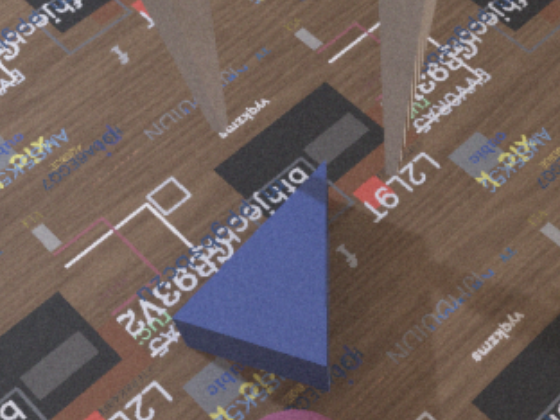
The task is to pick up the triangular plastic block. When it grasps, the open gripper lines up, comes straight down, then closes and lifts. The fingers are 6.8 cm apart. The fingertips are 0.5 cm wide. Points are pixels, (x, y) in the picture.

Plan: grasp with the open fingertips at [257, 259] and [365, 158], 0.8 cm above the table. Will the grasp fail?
Yes
